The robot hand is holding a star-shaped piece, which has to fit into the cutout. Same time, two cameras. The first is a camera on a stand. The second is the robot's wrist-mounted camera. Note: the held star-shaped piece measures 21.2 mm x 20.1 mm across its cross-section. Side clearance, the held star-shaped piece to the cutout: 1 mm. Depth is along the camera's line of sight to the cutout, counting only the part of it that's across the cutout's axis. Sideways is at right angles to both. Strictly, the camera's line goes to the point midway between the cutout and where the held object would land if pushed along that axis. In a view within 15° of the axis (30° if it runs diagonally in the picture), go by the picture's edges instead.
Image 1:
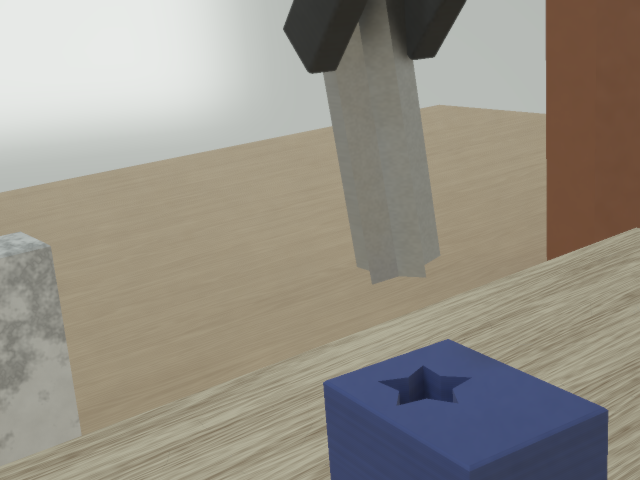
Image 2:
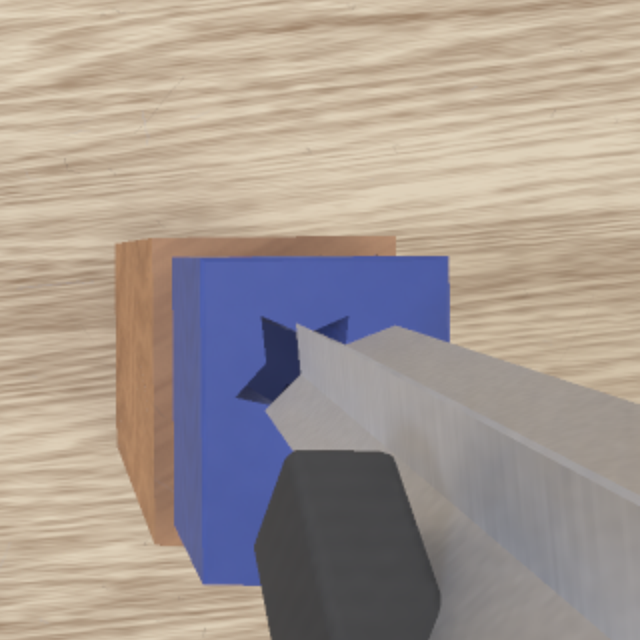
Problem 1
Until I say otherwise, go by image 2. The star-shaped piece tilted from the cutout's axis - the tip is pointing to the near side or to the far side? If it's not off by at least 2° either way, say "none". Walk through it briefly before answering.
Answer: If it were straight, the star-shaped piece would be seen about 21° from end-on
It's seen about 15° from end-on
Its rear end leans 21 - 15 = 6° to the near side, so its tip points to the far side
Answer: Far side
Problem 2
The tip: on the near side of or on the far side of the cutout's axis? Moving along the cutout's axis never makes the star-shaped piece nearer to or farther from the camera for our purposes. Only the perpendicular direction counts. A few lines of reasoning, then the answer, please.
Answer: Image 2: tip at (344,389), cutout at (305,375)
Image 1: tip at (398,266), cutout at (425,386)
Let g be the gap along the axis, d the offset away from image 2's camera, and s the offset downward in image 2
s ≈ -0.5 mm
In image 2 it looks 5.4 mm out along the axis: 0.31 g + 0.95 d + 0.01 s = 5.4
In image 1 it looks 29.5 mm out along the axis: 0.9 g + 0.09 d - 0.42 s = 29.5
Solving: g = 33.1 mm, d = -5.1 mm
Answer: Near side
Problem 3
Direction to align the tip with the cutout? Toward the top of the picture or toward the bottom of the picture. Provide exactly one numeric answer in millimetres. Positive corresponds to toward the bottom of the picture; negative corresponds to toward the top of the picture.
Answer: 0.5
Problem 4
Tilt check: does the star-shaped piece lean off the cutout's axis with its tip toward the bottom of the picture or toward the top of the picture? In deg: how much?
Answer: 3° up
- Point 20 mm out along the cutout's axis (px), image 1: (422,313)
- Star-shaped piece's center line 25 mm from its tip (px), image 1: (383,171)
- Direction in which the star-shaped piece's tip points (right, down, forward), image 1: [0.17, 0.92, 0.34]
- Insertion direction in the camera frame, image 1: [0.07, 0.96, 0.28]
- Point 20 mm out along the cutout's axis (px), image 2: (345,393)
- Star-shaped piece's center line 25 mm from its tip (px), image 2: (395,426)
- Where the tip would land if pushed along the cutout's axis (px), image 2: (279,359)
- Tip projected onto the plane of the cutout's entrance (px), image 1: (404,387)
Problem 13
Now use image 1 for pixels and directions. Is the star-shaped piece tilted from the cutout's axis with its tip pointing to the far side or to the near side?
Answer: Far side
